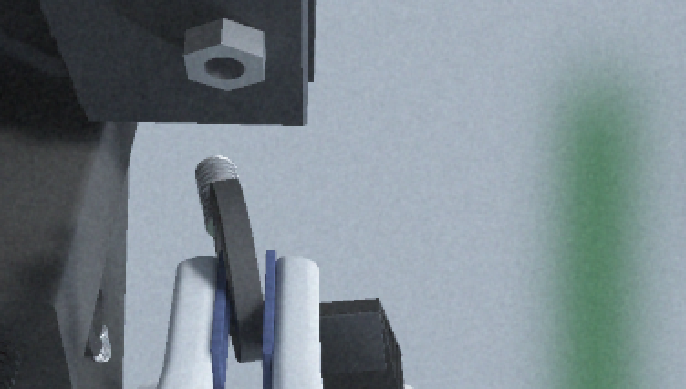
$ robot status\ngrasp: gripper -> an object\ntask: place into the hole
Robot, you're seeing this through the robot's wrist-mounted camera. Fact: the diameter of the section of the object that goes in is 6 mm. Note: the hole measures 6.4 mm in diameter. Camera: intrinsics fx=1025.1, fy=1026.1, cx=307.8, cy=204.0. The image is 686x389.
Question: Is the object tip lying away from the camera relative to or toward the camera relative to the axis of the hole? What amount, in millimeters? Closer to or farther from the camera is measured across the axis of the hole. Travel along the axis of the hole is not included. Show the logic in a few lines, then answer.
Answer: Tip at [215, 169], hole at [224, 68]
Gap along the axis ≈ 19.2 mm
Pushed straight in, it lands at [223, 53]
Its miss has a component of 14.4 px toward the camera
Scale that way ≈ 3.52 px/mm
Offset = 14.4 / 3.52 = 4.1 mm
Final answer: toward, 4.1 mm
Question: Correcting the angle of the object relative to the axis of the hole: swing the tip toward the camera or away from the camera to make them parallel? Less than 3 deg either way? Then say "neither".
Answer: toward
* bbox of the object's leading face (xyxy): [194, 154, 235, 184]
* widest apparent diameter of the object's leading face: 41 px
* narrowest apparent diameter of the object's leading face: 29 px
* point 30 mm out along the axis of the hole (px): [212, 251]
